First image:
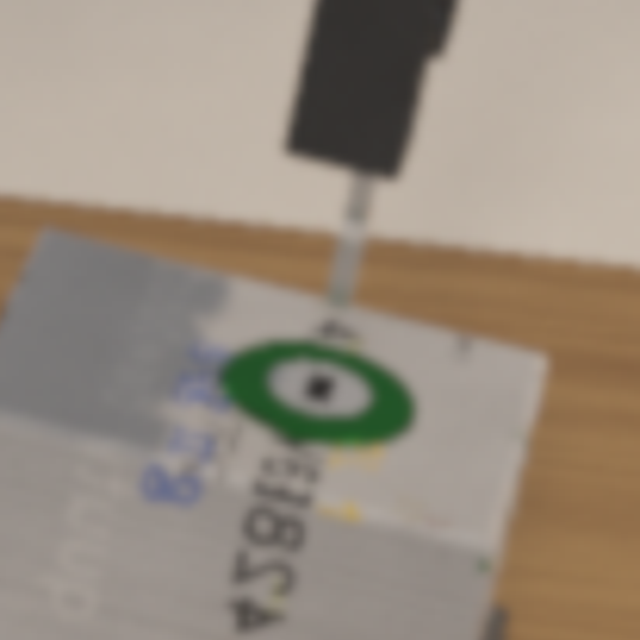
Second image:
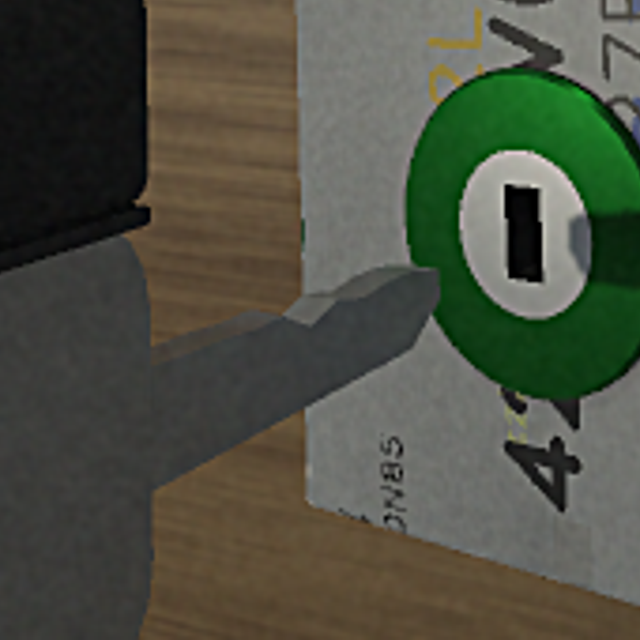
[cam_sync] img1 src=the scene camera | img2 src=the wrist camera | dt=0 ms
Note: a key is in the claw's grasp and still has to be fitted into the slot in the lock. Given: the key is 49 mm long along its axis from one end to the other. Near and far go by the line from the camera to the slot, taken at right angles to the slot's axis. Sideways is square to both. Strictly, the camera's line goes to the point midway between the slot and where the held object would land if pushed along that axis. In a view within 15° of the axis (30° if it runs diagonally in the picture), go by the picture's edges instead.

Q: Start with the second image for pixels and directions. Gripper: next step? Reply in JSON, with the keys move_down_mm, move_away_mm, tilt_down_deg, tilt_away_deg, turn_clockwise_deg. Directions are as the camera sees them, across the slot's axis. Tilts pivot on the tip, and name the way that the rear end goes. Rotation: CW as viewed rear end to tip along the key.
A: {"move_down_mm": 0.0, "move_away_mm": 0.0, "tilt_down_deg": 0, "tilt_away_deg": 0, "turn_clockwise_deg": 0}
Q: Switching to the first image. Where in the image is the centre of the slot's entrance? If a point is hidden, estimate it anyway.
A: (319, 388)
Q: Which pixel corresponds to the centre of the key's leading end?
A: (337, 304)
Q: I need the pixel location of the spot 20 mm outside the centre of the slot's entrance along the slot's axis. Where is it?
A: (351, 243)
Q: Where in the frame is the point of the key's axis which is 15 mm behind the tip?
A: (361, 193)
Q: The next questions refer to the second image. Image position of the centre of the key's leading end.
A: (423, 281)
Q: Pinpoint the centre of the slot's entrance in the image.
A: (524, 233)
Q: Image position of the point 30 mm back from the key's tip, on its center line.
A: (16, 479)
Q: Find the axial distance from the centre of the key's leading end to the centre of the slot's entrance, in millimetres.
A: 11.7 mm
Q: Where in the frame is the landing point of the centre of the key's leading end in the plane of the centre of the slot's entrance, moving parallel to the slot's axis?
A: (524, 233)
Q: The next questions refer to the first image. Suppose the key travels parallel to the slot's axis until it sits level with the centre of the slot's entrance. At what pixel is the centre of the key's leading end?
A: (319, 388)
